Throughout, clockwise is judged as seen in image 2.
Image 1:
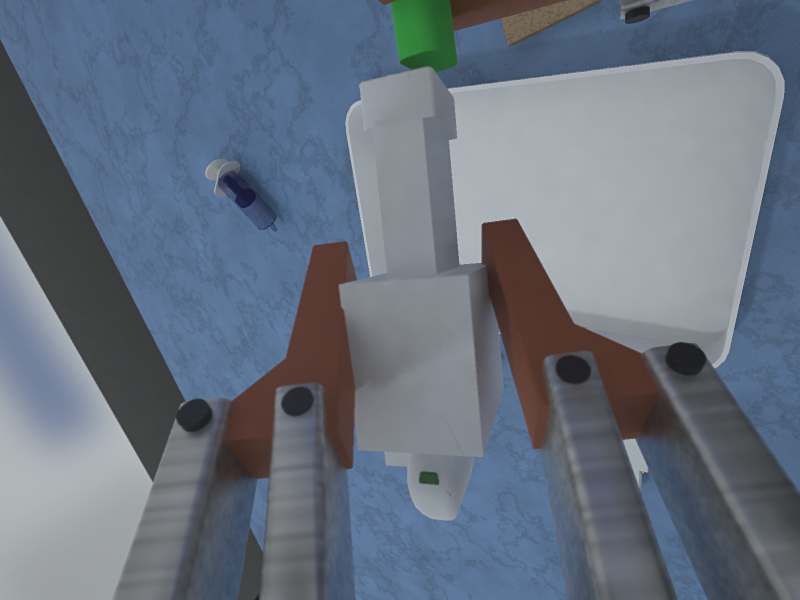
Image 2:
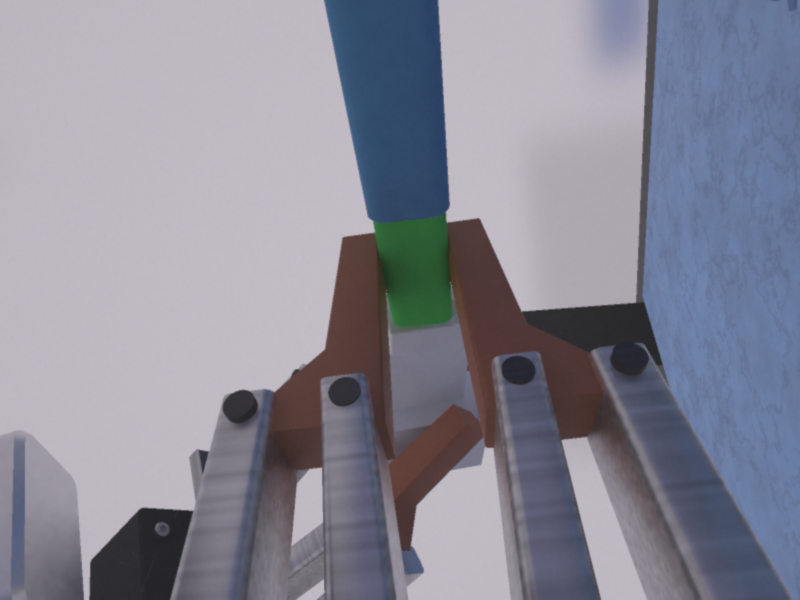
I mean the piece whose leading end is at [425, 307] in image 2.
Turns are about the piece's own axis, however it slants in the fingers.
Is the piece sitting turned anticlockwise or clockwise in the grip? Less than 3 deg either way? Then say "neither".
Clockwise

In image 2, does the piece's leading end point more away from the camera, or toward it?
Toward

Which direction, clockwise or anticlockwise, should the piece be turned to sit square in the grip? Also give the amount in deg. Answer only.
16 deg anticlockwise
